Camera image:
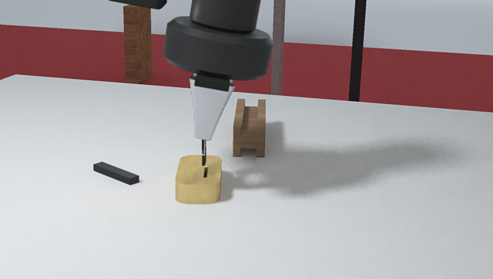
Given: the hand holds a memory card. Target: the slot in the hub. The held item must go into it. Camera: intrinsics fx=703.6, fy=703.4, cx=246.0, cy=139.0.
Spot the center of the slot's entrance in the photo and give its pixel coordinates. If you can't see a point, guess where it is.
[205, 171]

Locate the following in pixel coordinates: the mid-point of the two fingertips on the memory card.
[203, 132]

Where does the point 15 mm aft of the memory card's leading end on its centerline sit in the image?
[204, 144]

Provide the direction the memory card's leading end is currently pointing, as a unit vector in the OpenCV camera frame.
[0.01, 0.99, 0.13]

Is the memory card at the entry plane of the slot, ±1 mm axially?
No

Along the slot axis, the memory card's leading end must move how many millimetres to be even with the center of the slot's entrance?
6.2 mm

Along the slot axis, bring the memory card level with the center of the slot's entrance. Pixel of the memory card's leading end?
[204, 171]

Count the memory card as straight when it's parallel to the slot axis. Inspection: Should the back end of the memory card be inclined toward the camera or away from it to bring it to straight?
The back end should be inclined 10° toward the camera.

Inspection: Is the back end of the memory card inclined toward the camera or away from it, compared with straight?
The back end is inclined 10° away from the camera.

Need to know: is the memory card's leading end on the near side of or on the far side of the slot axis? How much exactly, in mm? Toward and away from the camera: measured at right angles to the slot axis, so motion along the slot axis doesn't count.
Unclear from this view: somewhere between 3.0 mm to the near side and 7.0 mm to the far side. A closer look or another angle would help.

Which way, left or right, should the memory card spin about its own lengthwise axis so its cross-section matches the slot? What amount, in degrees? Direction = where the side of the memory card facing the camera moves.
0°

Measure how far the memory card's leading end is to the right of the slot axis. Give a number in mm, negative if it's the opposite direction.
-1.1

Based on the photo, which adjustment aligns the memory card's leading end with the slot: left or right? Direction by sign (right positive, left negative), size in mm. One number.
1.1
